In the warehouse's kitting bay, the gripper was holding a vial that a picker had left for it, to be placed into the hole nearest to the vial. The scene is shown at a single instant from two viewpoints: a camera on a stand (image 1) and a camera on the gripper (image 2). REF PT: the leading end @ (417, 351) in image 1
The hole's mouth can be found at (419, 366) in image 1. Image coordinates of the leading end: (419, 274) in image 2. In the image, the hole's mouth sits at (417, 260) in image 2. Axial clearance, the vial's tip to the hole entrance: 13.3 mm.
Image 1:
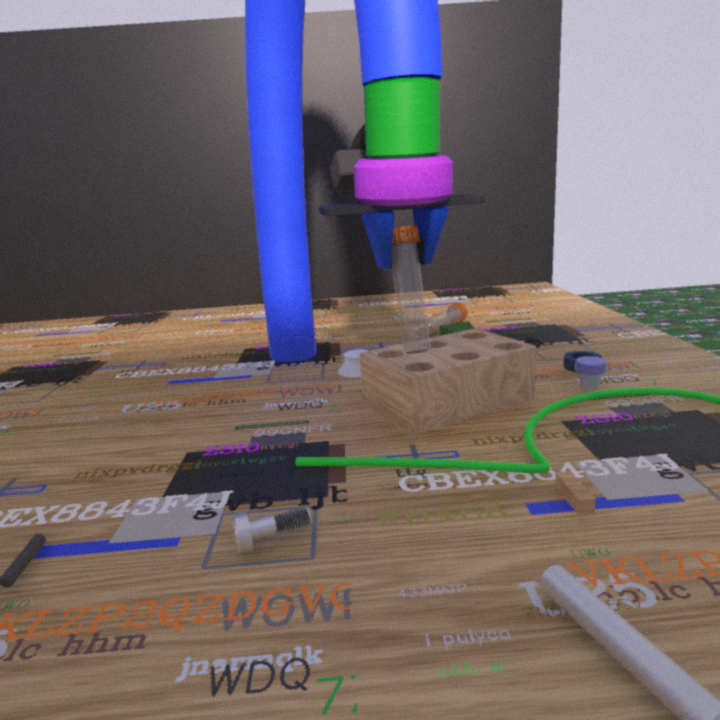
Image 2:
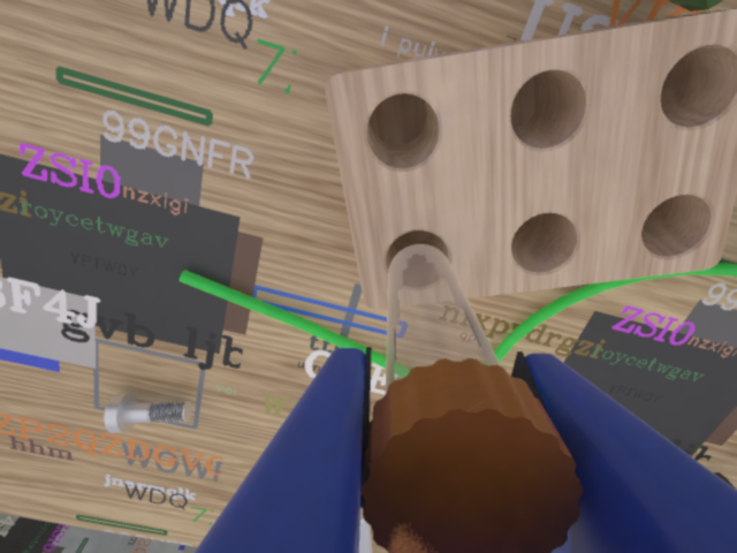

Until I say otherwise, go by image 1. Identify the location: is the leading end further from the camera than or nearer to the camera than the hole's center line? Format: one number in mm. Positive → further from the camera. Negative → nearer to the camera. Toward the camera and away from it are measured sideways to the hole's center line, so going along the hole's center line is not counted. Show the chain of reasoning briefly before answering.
Image 1: leading end at (417, 351), hole at (419, 366)
Image 2: leading end at (419, 274), hole at (417, 260)
Let g be the gap along the axis, d the offset away from image 1's camera, and s the offset to the right in image 1
s ≈ -0.8 mm
In image 1 it looks 12.8 mm out along the axis: 0.95 g + 0.31 d = 12.8
In image 2 it looks 4.9 mm out along the axis: 0.44 g - 0.73 d + 0.53 s = 4.9
Solving: g = 13.2 mm, d = 0.7 mm
So: 0.7

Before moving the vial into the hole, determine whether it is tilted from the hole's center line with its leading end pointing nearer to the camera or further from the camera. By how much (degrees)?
9 degrees nearer

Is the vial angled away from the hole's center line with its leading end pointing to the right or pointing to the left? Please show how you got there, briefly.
Leading end at (417, 351)
50 mm back along its center line: (409, 292)
If it were straight, that would be at (415, 292)
The difference has a component of 5.9 px to the left
At about 1.22 px/mm, that's 5.9 / 1.22 = 4.8 mm
Its rear end leans asin(4.8 / 50) = 6° that way, so its leading end points to the right
So: right
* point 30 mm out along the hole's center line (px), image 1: (417, 332)
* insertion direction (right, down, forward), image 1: [0.07, 0.95, 0.30]
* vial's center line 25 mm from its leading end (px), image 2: (425, 298)
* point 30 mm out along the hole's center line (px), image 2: (425, 300)
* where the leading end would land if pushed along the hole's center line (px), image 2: (416, 258)
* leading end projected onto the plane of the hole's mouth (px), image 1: (418, 366)
